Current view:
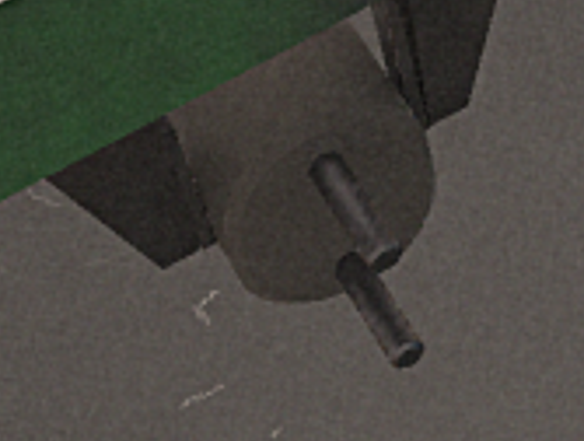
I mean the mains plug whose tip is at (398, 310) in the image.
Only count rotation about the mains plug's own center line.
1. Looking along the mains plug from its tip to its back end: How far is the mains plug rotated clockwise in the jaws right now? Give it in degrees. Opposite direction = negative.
3

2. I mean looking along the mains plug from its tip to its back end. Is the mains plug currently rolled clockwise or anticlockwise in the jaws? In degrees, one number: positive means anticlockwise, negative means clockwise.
-3

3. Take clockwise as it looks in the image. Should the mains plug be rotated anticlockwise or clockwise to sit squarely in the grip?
Anticlockwise

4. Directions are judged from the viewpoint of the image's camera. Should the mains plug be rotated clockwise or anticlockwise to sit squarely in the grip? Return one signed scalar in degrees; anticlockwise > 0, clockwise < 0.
3
